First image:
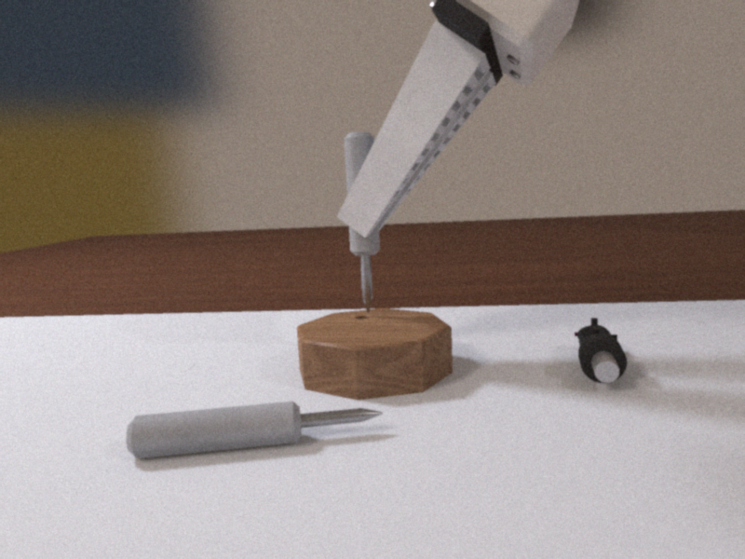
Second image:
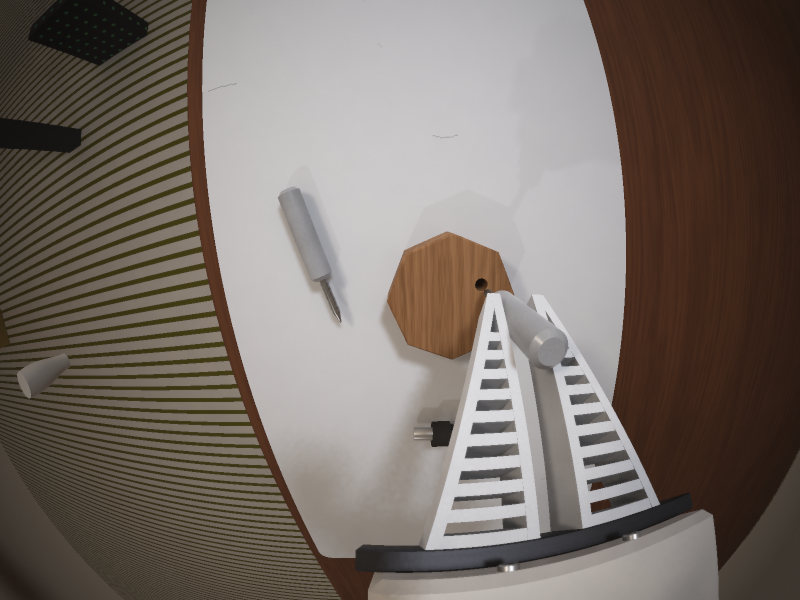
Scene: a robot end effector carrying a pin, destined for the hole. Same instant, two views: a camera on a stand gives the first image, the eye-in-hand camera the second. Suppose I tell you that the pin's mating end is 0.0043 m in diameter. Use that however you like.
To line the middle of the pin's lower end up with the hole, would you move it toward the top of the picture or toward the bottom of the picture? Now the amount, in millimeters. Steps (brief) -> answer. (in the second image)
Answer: Leading end at [484, 290], hole at [481, 285]
Gap along the axis ≈ 1.6 mm
Pushed straight in, it lands at [483, 289]
Its miss has a component of 4.7 px toward the bottom of the picture
Scale that way ≈ 2.02 px/mm
Offset = 4.7 / 2.02 = 2.3 mm
=> 2.3 mm up
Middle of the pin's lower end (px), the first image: [368, 312]
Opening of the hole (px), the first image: [362, 317]
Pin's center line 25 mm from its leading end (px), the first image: [365, 255]
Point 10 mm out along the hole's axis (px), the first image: [361, 294]
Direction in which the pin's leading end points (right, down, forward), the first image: [0.05, 0.98, 0.17]
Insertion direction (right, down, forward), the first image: [0.05, 0.98, 0.17]
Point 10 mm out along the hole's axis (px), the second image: [486, 289]
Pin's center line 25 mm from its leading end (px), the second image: [499, 303]
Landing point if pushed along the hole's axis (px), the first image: [368, 316]
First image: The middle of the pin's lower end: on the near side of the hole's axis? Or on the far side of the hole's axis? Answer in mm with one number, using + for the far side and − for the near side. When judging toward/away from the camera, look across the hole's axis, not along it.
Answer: 0.8
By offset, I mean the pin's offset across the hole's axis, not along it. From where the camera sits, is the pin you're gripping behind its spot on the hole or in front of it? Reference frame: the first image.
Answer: Behind
